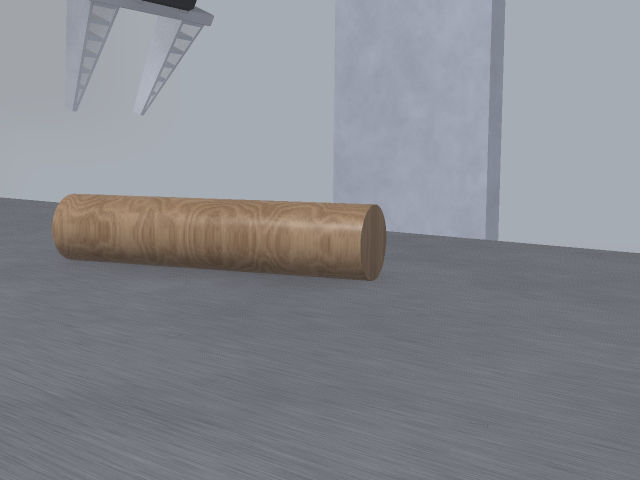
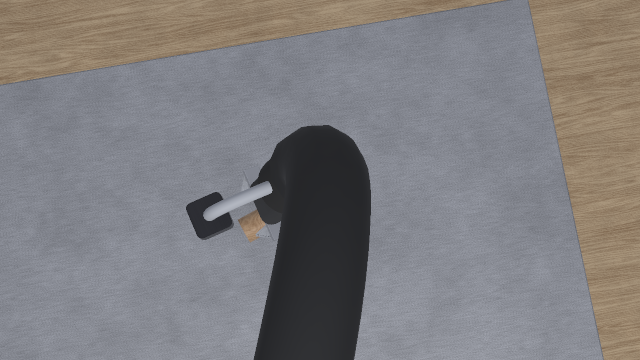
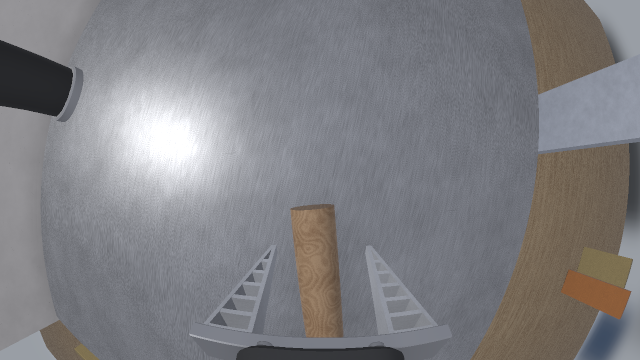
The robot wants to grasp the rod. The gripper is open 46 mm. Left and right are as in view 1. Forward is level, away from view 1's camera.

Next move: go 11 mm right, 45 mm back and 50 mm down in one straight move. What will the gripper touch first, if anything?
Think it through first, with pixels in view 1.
Path of the gripper's tip: (106, 111) to (108, 220)
Height above the table: 74 mm to 24 mm
After 55 mm, a finger hits the rod at (146, 196).
Answer: The rod
